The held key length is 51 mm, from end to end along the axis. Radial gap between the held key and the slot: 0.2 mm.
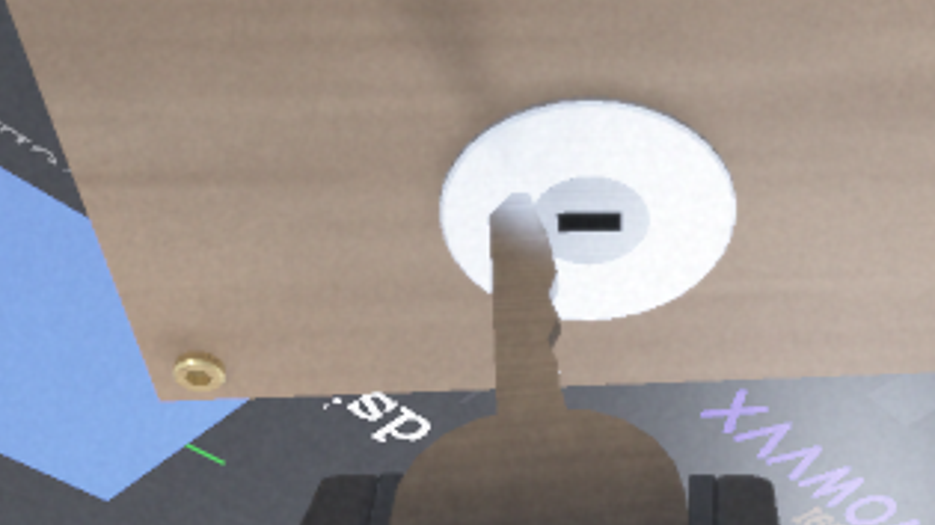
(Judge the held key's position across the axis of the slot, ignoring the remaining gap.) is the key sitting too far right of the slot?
no

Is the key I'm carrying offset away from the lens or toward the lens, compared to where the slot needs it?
It's offset toward the lens.

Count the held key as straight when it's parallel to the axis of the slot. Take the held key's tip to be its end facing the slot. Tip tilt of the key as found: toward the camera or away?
As found, the tip is tilted 3.1° away from the camera.

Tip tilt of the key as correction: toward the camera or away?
As correction, the tip should be tilted 3.1° toward the camera.
